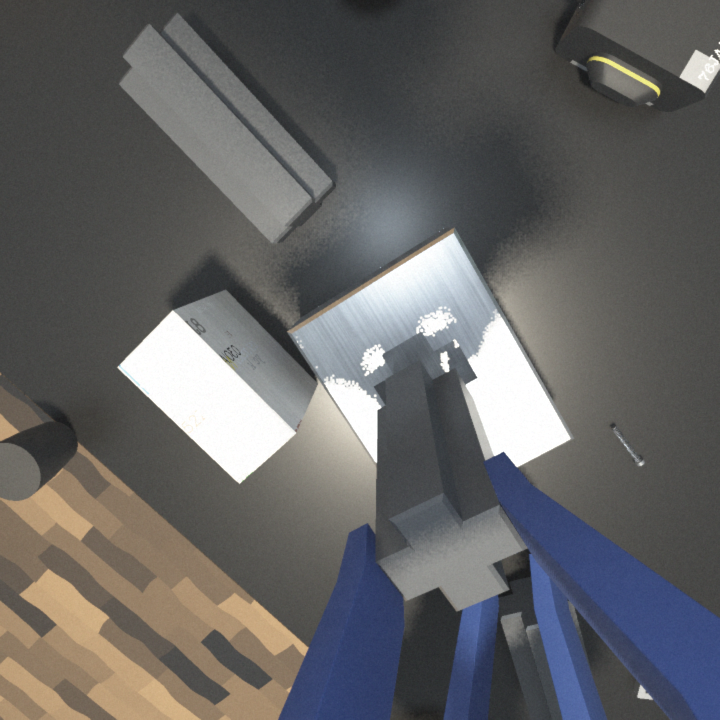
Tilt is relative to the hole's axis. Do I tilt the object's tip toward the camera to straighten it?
No.

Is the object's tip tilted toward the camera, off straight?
Yes.

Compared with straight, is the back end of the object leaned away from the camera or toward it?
Away from the camera

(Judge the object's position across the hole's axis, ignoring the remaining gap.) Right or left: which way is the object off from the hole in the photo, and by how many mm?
Left, 2.1 mm

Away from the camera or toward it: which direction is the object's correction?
Toward the camera.

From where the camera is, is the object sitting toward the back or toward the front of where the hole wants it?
back
